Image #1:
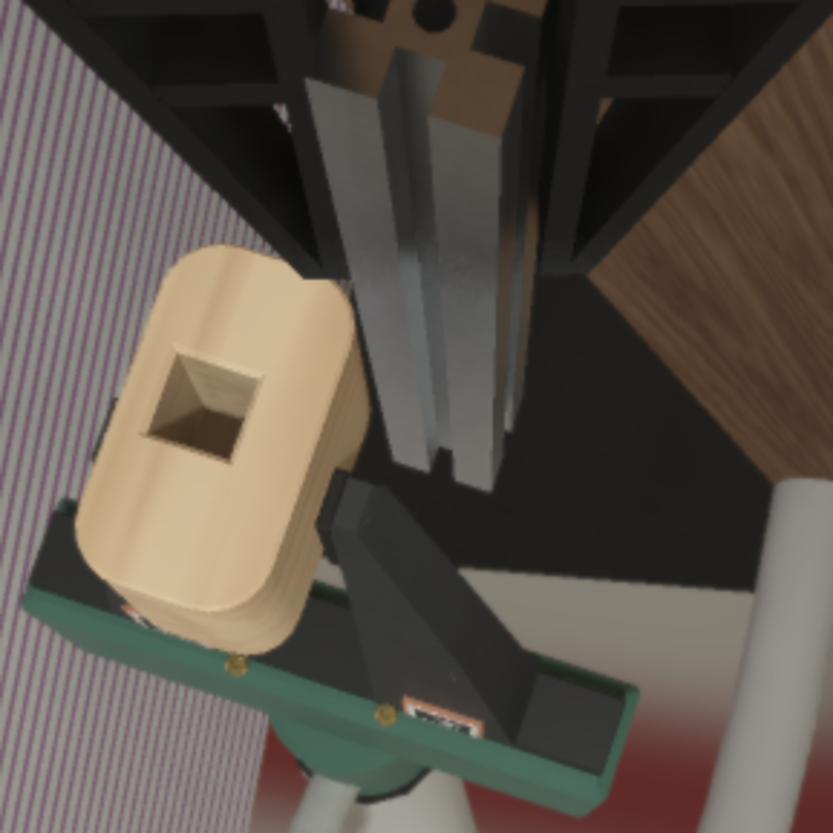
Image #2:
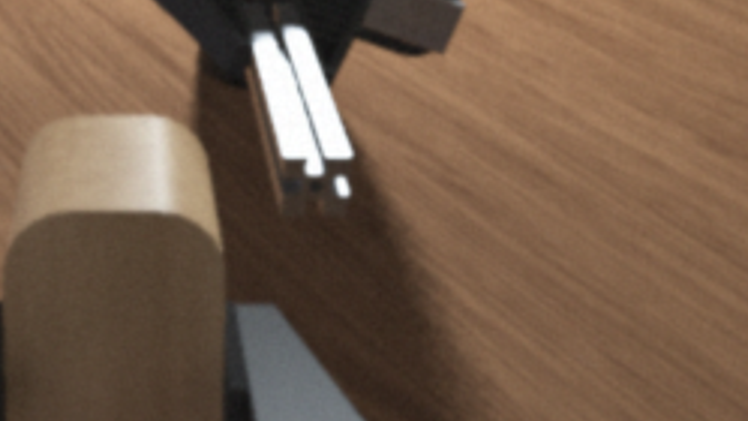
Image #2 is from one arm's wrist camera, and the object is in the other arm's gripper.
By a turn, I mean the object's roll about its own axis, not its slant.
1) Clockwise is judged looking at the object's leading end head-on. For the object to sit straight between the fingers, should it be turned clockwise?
Yes
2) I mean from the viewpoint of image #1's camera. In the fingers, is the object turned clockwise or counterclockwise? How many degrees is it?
Clockwise, 19.2°
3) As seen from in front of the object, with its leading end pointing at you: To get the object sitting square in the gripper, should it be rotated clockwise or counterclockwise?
Clockwise
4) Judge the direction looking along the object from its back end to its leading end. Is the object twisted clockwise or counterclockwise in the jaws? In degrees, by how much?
Clockwise, 19.2°
